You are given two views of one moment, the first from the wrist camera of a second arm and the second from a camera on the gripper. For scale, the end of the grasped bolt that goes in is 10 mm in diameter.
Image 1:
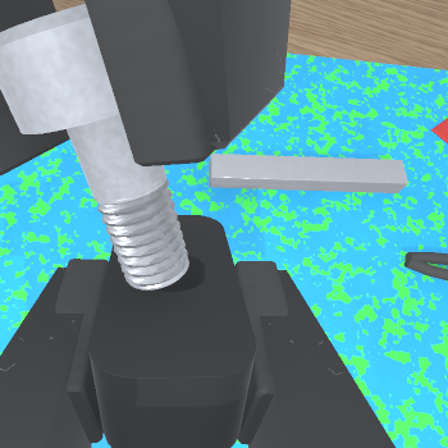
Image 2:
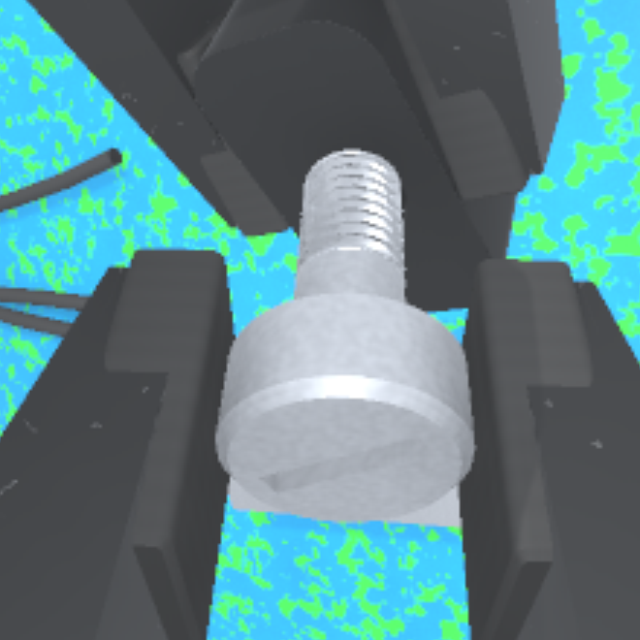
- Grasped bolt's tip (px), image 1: (158, 270)
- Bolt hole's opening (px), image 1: (173, 270)
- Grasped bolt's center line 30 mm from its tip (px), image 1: (81, 38)
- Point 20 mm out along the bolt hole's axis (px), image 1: (174, 145)
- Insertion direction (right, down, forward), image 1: [-0.01, 0.83, 0.55]
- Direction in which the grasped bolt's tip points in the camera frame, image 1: [0.24, 0.81, 0.54]
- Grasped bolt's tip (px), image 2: (352, 186)
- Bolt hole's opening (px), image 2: (356, 197)
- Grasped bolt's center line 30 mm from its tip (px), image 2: (344, 444)
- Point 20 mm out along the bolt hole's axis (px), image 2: (305, 351)
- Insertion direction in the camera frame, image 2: [0.25, -0.76, 0.59]
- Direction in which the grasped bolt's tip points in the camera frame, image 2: [0.04, -0.71, 0.70]
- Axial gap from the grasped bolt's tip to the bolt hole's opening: 2.6 mm
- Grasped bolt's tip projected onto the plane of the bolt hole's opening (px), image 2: (359, 168)
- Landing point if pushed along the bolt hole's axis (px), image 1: (158, 284)
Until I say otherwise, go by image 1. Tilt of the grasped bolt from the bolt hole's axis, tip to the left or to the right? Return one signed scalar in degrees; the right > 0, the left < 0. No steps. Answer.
14
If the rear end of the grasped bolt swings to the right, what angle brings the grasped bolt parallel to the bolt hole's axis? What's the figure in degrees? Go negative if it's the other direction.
14
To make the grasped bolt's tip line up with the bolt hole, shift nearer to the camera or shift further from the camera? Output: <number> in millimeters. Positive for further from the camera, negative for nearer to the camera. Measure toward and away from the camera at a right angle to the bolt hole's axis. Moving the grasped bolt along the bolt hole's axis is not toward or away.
3.7
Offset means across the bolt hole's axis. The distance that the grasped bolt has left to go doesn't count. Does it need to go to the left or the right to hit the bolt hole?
right
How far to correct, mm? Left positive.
-2.3 mm
